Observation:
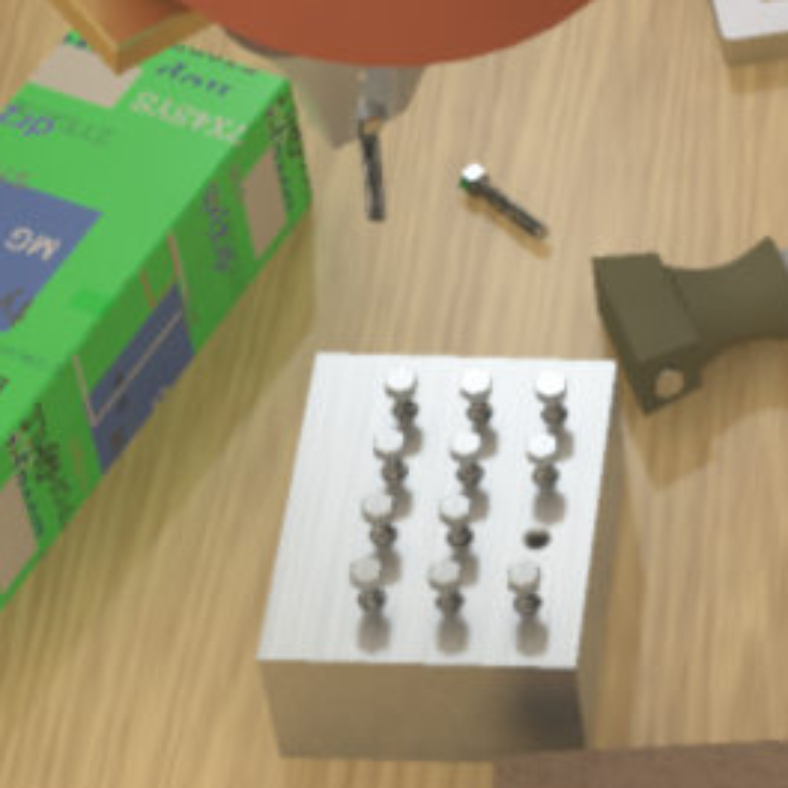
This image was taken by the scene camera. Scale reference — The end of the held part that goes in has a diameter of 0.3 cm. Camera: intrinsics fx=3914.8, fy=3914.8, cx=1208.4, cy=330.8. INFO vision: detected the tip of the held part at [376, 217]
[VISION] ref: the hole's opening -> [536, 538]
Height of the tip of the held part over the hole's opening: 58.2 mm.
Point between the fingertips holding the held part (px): [359, 118]
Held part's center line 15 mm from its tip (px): [368, 133]
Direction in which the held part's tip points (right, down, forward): [-0.06, 0.77, 0.63]
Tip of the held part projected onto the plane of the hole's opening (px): [420, 472]
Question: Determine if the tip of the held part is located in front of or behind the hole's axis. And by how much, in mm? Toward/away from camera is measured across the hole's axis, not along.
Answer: Behind, 16.5 mm
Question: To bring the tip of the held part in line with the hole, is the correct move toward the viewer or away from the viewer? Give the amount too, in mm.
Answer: Toward, 16.5 mm
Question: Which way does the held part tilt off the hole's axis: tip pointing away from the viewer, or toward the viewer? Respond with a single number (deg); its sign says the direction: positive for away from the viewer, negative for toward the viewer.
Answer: -9
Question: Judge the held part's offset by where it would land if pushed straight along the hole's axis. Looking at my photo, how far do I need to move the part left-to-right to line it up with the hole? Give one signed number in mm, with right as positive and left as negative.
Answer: +15.8 mm
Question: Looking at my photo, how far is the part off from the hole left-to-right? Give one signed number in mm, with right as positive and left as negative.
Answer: -15.8 mm
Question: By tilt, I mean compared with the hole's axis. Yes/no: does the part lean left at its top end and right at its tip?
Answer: no
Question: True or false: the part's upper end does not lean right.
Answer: false
